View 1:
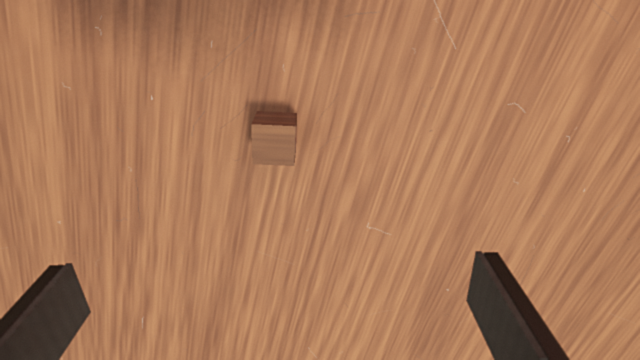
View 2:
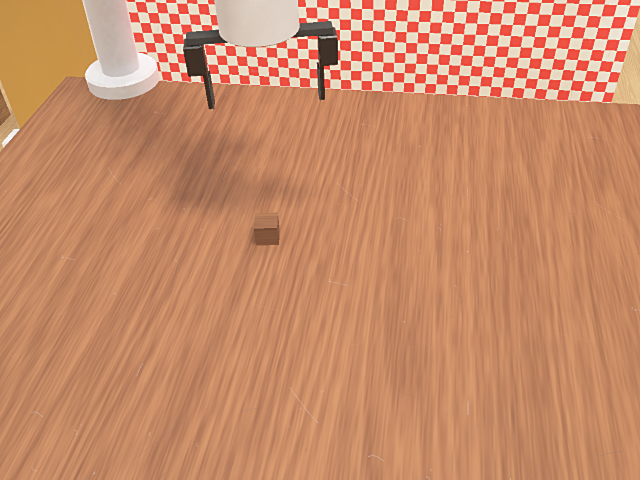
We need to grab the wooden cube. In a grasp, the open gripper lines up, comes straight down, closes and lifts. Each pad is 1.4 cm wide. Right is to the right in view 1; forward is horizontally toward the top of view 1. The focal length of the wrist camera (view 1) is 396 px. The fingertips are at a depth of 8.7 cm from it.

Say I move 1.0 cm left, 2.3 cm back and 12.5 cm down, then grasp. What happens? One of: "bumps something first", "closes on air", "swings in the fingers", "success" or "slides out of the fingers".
success
